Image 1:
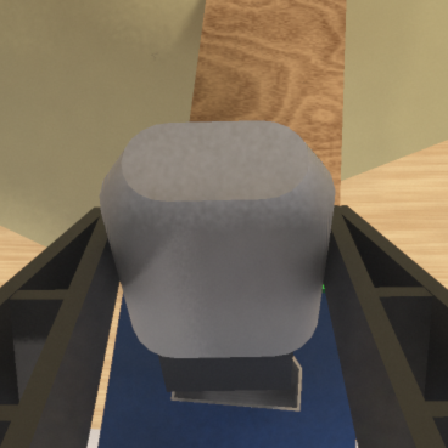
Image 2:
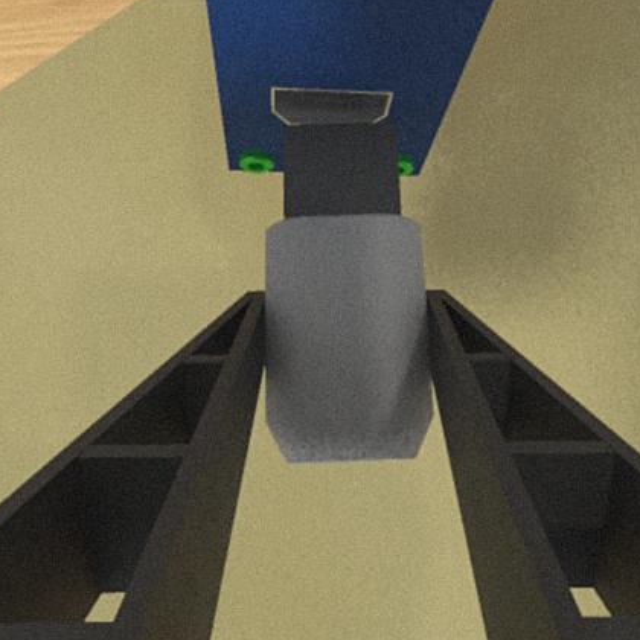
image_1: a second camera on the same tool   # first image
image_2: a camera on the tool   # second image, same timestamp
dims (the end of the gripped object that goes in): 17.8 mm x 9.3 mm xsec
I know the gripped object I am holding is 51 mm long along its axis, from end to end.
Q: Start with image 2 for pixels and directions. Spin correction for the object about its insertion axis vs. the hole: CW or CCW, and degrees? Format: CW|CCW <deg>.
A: CW 6
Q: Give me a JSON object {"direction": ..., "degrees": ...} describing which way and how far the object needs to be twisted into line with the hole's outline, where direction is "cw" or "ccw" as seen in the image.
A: {"direction": "cw", "degrees": 6}
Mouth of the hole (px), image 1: (238,370)
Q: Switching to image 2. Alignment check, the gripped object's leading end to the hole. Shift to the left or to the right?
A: Left
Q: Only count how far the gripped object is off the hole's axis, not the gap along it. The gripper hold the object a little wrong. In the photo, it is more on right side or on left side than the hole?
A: Right side
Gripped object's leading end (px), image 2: (339,136)
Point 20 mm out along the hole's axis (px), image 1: (238,320)
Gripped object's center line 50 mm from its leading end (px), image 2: (350,450)
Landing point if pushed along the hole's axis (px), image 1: (228,373)
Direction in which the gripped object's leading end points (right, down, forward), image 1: [0.02, 0.54, 0.84]
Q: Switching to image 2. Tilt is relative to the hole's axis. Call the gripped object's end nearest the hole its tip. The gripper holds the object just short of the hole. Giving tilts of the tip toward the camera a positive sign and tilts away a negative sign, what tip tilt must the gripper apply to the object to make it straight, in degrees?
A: -2°
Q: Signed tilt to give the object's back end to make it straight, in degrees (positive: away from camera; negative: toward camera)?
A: -2°
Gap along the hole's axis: 5.5 mm
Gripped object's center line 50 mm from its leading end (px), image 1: (215,168)
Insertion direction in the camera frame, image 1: [0.01, 0.50, 0.86]
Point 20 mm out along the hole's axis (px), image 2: (332,219)
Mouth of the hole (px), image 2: (330,109)
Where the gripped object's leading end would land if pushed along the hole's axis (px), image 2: (339,107)
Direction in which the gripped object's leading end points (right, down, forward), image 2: [-0.04, -0.96, 0.27]
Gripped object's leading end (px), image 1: (228,361)
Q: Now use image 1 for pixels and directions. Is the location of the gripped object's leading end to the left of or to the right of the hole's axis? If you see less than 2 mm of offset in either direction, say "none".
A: none
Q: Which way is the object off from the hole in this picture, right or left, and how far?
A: Left, 1.5 mm
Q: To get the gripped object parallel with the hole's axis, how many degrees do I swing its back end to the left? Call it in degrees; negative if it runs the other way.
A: -1
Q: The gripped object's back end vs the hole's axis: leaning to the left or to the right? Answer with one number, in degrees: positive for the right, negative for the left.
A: -1
